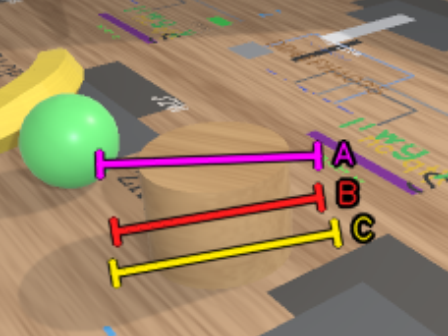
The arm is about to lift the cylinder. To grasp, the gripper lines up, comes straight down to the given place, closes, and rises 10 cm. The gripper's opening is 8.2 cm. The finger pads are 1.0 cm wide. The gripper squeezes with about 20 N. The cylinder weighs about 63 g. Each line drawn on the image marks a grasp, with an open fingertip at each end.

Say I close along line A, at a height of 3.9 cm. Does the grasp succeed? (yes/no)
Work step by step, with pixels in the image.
Open fingertips: (99, 164) and (317, 155)
Way in: clear.
The fingers overlap it by 0.3 cm from their tips.
Width at the pads: 5.6 cm
Once gripped, the pads press on it head-on.
Weight: about 63 g
Center of mass: (218, 201), 0.1 cm horizontally from the middle of where it's gripped
The pads can hold that.
Answer: yes
